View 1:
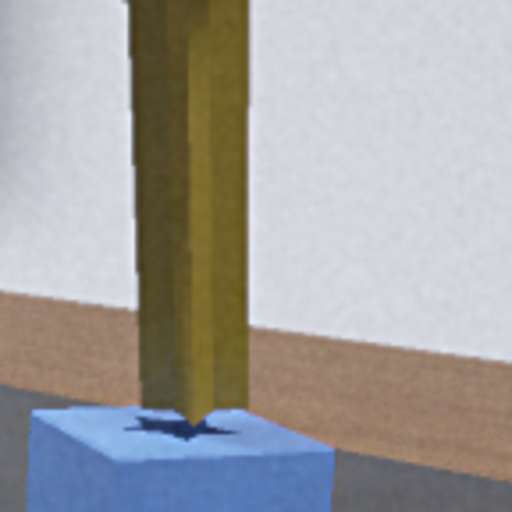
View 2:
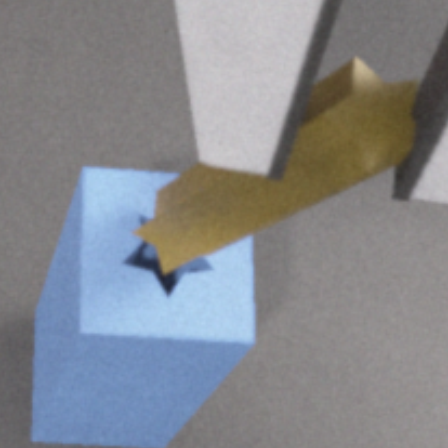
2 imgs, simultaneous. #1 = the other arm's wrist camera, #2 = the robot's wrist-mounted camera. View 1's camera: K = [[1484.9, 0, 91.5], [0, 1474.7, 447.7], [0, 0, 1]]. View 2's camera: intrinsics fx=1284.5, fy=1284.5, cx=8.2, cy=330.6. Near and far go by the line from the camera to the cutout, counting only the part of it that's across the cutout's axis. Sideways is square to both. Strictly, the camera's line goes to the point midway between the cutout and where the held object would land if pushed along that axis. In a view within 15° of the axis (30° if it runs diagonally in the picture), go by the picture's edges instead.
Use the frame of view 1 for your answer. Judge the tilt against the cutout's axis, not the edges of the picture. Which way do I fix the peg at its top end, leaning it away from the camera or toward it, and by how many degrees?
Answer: Away from the camera, 13°

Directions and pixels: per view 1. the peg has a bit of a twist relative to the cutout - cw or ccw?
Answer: cw
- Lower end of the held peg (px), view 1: (195, 402)
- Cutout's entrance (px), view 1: (177, 427)
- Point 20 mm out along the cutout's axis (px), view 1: (190, 230)
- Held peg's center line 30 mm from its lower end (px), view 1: (190, 108)
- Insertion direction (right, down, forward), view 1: [-0.05, 0.98, 0.22]
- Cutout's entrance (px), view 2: (168, 252)
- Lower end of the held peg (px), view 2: (172, 231)
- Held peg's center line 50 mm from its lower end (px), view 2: (374, 116)
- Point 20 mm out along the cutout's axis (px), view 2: (203, 187)
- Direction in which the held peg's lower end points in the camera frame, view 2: [-0.25, 0.14, 0.96]
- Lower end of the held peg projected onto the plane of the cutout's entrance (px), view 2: (168, 239)
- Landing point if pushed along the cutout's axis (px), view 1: (193, 427)

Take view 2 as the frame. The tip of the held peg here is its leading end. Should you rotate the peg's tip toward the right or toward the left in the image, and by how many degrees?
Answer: Toward the right, 13°

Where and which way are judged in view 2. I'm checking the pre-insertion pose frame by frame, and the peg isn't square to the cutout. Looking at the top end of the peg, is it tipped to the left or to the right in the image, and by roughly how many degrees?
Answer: To the right, about 13°

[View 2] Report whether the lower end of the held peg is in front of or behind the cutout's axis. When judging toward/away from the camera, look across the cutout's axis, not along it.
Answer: Behind
